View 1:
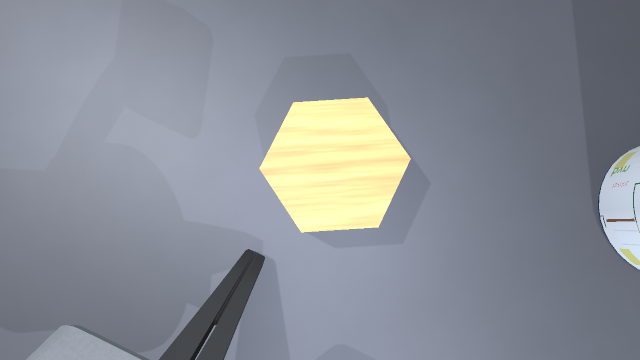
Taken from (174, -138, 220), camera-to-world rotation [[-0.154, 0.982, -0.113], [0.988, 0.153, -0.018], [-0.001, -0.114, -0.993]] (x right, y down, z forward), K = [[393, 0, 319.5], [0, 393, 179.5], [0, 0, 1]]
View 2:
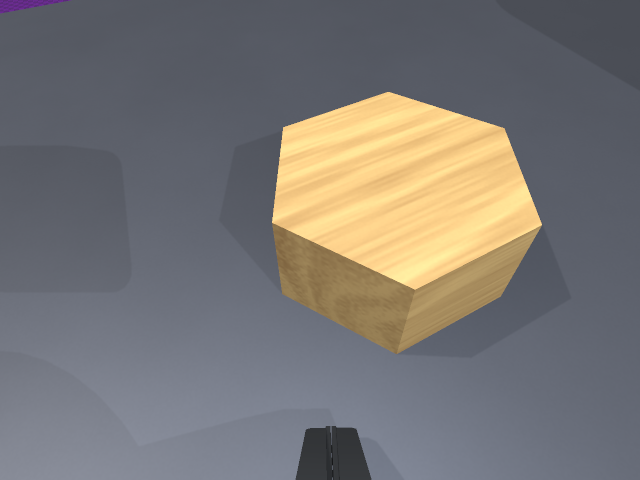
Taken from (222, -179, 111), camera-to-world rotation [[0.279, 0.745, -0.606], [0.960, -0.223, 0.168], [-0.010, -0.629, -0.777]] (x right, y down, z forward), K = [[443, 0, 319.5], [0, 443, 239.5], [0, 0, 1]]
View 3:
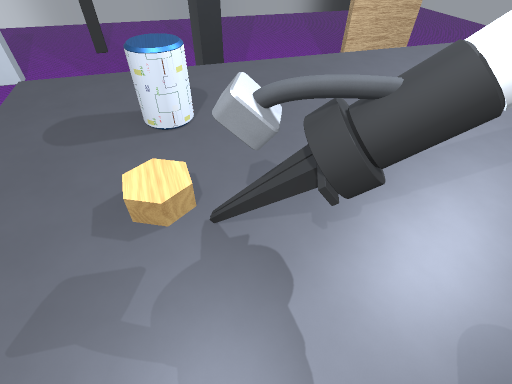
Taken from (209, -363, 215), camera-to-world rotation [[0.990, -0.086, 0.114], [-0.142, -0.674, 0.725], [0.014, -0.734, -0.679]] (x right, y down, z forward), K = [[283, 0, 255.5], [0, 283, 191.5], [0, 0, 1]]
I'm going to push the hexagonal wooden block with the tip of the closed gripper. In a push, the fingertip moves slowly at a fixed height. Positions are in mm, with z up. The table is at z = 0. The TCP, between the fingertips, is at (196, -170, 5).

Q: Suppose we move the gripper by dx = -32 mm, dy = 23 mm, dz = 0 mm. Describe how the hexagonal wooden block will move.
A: It slides along with almost no turn.

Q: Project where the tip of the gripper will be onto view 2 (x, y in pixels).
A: (376, 295)
